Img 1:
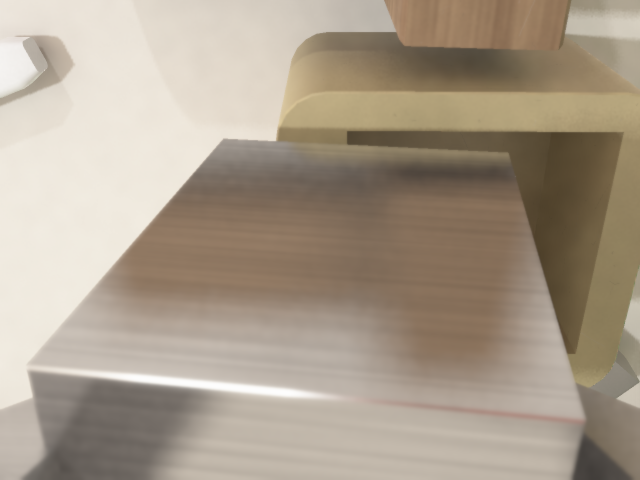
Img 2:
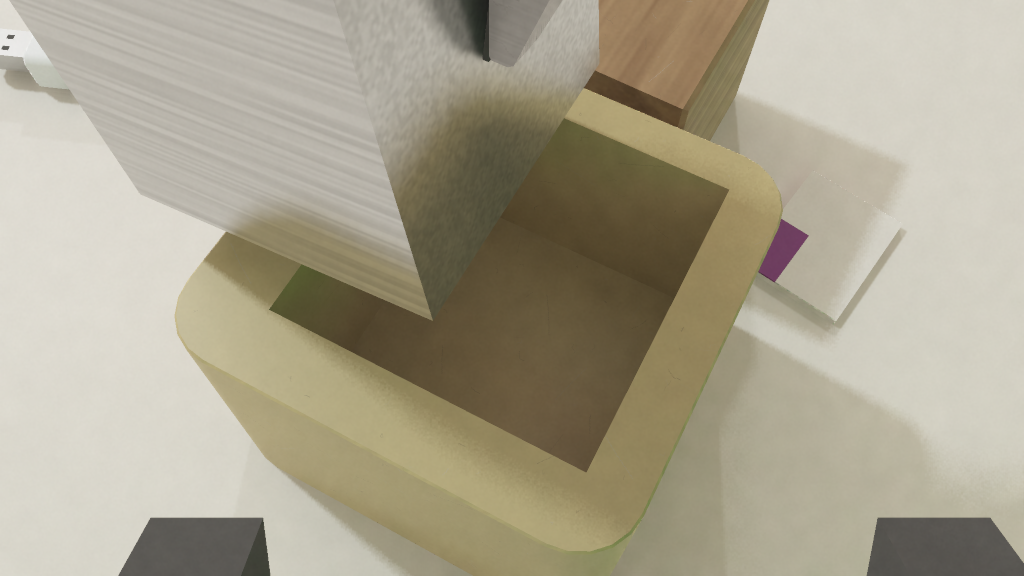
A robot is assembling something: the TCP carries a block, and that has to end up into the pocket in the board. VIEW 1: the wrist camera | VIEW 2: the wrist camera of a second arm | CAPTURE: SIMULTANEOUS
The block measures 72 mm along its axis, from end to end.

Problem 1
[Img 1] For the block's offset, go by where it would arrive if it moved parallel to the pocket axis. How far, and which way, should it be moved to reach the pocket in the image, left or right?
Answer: 24 mm right

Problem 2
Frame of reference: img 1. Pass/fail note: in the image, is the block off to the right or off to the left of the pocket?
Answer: Off to the left

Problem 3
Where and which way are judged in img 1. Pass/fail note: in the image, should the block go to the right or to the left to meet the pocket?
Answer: To the right

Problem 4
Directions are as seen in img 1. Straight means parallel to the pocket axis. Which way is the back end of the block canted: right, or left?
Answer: It's canted left.

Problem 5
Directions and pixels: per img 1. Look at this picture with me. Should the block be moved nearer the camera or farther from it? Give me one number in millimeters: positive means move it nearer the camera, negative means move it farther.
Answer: -9 mm

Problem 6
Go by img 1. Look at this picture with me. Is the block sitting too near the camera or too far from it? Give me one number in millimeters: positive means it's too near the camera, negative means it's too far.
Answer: +9 mm

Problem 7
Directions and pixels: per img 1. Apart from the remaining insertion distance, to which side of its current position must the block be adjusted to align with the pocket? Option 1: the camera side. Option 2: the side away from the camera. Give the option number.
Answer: 2

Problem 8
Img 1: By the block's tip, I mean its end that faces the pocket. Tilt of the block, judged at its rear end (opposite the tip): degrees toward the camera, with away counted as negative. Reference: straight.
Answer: 4°
